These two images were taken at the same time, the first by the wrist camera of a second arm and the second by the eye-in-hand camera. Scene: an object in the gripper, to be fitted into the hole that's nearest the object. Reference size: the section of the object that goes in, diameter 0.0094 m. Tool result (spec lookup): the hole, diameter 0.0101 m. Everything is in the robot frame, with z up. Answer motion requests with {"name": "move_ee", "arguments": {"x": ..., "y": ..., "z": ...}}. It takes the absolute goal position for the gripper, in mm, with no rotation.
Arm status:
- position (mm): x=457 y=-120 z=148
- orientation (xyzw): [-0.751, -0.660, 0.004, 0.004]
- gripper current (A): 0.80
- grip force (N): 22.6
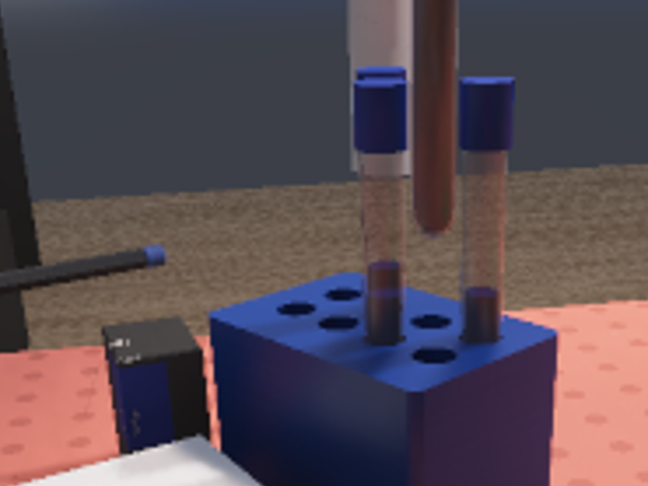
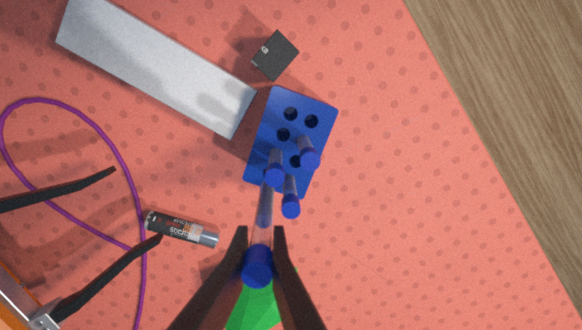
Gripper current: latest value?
0.80 A
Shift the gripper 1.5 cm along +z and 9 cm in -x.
{"name": "move_ee", "arguments": {"x": 367, "y": -120, "z": 163}}
